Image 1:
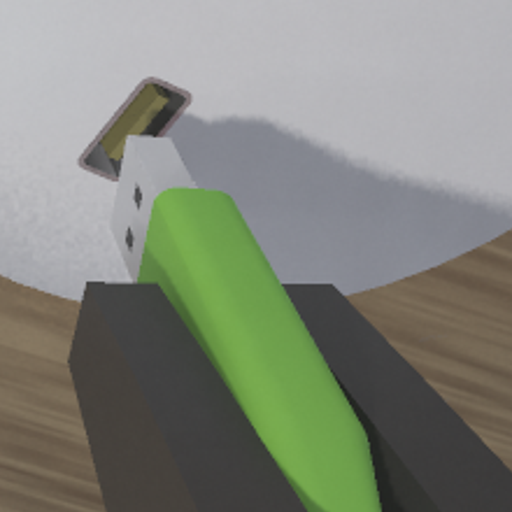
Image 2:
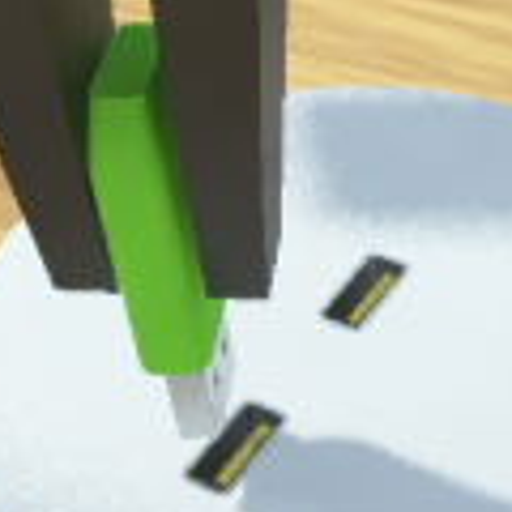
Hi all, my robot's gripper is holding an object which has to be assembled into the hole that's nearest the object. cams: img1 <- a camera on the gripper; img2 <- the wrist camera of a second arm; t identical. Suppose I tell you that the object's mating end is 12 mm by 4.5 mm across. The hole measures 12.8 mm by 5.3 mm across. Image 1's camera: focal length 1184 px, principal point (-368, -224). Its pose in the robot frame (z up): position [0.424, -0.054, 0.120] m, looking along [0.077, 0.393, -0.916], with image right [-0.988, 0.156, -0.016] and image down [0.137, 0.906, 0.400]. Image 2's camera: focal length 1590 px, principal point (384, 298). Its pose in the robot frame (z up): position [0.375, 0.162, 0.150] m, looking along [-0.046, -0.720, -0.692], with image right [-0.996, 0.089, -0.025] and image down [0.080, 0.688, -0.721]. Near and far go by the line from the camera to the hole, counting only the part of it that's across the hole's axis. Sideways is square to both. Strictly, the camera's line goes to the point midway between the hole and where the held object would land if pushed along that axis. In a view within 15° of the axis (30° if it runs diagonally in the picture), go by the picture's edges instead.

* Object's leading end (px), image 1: (139, 182)
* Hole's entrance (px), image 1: (134, 130)
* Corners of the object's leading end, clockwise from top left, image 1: (126, 133), (171, 136), (151, 230), (108, 227)
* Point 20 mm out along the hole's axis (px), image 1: (211, 270)
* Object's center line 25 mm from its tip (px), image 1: (229, 374)
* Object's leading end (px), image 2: (209, 401)
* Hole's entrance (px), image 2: (236, 446)
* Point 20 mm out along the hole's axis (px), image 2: (219, 320)
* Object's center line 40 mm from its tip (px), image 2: (137, 93)
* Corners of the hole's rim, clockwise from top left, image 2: (247, 401), (286, 417), (224, 493), (185, 475)
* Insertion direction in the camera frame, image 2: [0.03, 0.72, 0.69]
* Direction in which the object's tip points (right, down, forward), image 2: [0.10, 0.76, 0.64]
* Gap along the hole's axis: 8 mm
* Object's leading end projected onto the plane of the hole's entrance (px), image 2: (216, 447)
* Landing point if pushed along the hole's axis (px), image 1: (113, 132)
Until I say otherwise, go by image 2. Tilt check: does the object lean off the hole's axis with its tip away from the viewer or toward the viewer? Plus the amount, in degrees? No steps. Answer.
Toward, 4.7 deg
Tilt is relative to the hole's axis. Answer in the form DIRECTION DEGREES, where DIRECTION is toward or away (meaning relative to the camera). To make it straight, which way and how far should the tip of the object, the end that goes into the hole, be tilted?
away 4.7
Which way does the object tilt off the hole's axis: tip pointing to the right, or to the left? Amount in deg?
Right, 3.4 deg
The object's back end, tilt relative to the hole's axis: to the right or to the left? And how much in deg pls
Left, 3.4 deg
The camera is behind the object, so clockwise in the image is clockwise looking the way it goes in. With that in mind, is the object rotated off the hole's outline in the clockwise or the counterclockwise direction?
It's rotated off in the counterclockwise direction.
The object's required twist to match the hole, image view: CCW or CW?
CW
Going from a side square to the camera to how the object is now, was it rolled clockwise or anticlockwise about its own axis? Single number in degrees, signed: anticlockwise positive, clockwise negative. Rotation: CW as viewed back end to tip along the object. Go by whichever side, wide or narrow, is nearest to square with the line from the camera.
-18.6
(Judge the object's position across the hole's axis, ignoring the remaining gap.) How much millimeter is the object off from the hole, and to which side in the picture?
2 mm to the left
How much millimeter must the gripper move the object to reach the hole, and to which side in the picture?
2 mm to the right
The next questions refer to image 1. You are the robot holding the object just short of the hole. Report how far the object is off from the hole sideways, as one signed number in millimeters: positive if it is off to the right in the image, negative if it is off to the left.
-2 mm
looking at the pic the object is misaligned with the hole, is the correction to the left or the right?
to the right
